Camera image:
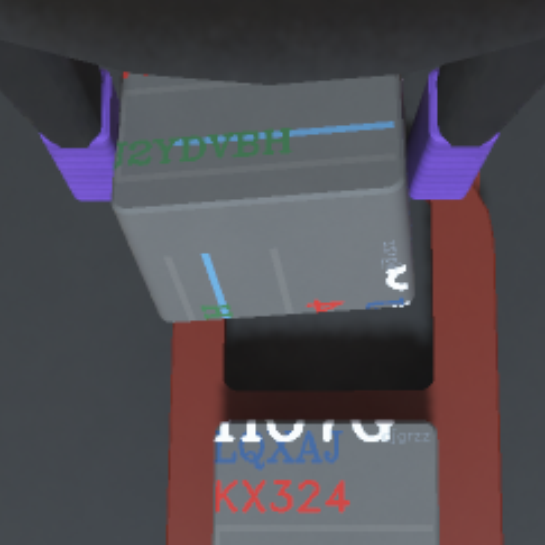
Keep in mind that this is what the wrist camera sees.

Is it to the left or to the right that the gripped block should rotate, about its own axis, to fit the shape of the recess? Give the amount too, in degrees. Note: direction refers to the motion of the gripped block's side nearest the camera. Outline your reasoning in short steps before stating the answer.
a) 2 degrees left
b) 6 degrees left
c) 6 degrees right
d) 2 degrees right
Across its lower end, its midline runs from (167, 218) to (406, 200)
Matched to the recess, that would run from (167, 215) to (406, 203)
So it's rolled about 2° to the right
=> a
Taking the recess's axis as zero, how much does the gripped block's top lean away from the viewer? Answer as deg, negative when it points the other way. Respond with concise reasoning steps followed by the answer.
Lower end at (285, 209)
20 mm back along its center line: (264, 117)
If it were straight, that would be at (276, 155)
The difference has a component of 41.3 px away from the viewer
At about 7.47 px/mm, that's 41.3 / 7.47 = 5.5 mm
Its top leans asin(5.5 / 20) = 16° that way, so its lower end points toward the viewer
=> 16
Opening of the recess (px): (328, 288)
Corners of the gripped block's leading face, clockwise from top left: (172, 124), (400, 104), (412, 304), (162, 321)
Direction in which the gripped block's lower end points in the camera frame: [0.12, 0.47, 0.87]
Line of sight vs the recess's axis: 16 degrees
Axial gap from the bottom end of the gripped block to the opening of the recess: 40.5 mm
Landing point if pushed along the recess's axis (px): (299, 289)
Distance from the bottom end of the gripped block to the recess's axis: 4.9 mm
